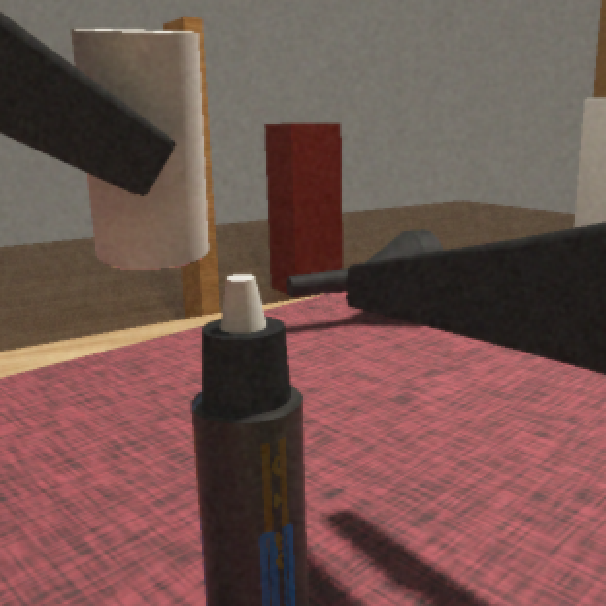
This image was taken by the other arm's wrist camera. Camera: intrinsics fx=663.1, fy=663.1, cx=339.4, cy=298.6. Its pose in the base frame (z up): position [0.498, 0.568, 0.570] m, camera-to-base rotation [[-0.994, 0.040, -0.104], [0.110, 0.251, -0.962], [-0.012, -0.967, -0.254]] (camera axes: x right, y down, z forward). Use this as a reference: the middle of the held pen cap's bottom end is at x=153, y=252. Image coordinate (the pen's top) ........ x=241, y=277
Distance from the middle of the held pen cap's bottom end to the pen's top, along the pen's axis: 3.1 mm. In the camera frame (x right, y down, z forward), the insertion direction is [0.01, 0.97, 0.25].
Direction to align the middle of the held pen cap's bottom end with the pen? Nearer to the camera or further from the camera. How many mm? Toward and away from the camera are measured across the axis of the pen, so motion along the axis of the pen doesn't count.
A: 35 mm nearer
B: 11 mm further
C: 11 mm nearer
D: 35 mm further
C
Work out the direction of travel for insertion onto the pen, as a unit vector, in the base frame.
[0.00, 0.00, -1.00]
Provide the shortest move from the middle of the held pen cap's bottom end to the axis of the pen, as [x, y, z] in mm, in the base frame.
[-15.7, 9.2, 0.0]
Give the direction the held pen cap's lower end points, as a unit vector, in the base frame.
[0.03, -0.14, -0.99]
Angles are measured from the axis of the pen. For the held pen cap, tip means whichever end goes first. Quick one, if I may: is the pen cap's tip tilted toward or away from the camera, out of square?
Away
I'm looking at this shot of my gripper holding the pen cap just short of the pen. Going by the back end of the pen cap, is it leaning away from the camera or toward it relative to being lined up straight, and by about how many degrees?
Toward the camera, 8°
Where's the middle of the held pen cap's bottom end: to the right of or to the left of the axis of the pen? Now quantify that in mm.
15 mm left
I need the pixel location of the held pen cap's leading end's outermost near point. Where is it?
x=151, y=270
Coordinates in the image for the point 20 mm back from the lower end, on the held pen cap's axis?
x=144, y=139
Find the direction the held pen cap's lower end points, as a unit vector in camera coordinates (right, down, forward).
[-0.03, 0.92, 0.38]
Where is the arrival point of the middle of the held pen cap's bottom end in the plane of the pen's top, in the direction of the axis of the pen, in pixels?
x=155, y=269
